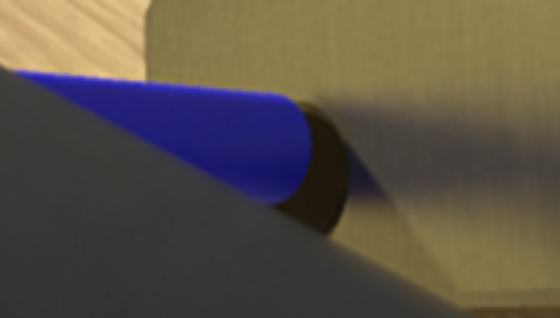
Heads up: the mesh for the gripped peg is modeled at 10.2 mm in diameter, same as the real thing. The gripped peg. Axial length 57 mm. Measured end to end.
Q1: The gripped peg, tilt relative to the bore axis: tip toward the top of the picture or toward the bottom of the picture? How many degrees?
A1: 0 deg
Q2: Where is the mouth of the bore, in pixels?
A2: [292, 177]
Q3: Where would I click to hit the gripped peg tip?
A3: [283, 149]
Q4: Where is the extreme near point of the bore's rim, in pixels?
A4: [341, 181]
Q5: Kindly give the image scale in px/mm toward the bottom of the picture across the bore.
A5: 10.7
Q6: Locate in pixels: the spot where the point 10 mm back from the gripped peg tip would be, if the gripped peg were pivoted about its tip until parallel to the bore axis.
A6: [198, 143]
